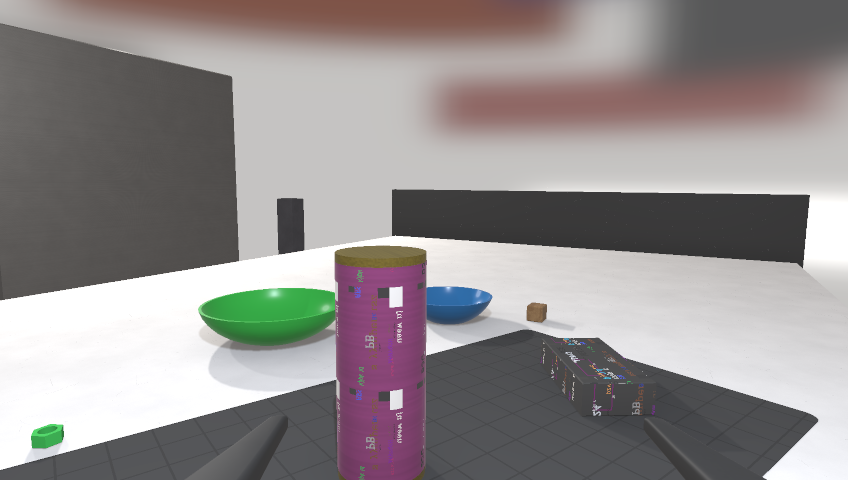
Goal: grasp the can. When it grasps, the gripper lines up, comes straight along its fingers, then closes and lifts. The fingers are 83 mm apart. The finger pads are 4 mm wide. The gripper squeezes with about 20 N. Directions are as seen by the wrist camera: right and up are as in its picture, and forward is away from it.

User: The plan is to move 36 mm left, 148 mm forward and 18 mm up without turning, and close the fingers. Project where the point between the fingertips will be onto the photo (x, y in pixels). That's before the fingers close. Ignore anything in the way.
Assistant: [375, 287]

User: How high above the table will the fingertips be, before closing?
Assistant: 118 mm

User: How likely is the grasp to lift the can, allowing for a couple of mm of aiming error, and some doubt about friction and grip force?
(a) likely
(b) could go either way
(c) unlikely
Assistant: c

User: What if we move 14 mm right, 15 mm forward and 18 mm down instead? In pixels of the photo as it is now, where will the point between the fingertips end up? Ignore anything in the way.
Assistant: [512, 470]

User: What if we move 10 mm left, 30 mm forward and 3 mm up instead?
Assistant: [422, 373]

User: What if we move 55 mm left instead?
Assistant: [228, 423]

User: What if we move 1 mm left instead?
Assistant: [463, 423]

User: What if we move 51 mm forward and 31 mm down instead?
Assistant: [452, 459]

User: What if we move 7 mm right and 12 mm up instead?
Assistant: [494, 373]
